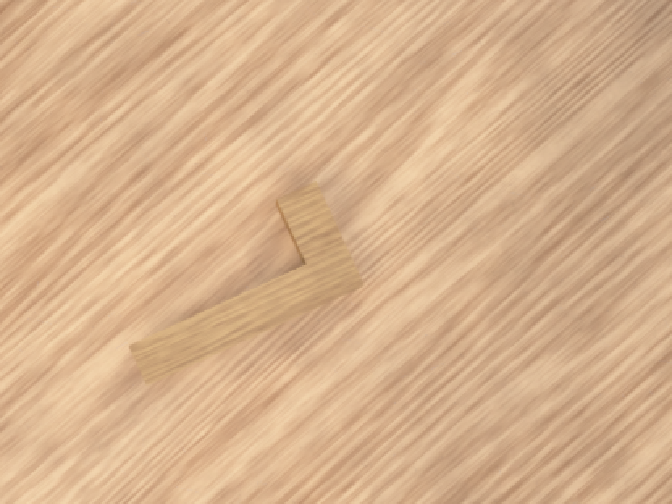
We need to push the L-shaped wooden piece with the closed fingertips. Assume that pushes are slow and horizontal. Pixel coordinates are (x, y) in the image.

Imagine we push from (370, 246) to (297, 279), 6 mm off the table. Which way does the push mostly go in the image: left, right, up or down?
left

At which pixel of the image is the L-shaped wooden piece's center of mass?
(261, 294)

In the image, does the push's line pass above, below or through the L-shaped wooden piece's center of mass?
Through it

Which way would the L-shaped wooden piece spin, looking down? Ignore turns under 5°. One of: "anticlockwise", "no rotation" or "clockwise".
no rotation
